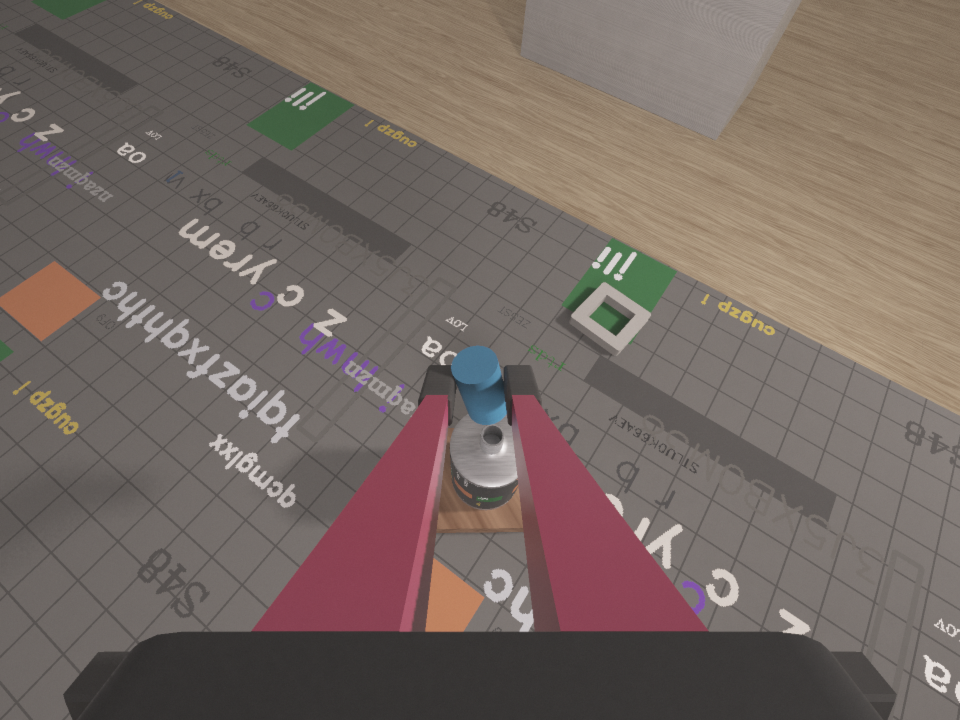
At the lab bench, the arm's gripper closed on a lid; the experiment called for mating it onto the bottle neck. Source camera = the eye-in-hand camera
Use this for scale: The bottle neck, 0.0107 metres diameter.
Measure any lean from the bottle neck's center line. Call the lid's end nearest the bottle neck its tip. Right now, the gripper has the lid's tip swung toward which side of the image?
Right

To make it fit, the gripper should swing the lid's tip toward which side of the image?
Left

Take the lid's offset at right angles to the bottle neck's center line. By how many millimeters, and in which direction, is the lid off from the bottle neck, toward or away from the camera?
2.1 mm toward the camera

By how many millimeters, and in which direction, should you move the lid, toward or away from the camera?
2.1 mm away from the camera

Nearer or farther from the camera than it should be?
nearer

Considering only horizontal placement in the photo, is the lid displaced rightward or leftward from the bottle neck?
It's displaced leftward.

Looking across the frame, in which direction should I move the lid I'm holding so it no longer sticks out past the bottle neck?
To the right.

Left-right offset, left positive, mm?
3.6 mm

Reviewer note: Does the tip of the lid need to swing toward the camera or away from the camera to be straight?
The tip needs to swing 6.9° away from the camera.
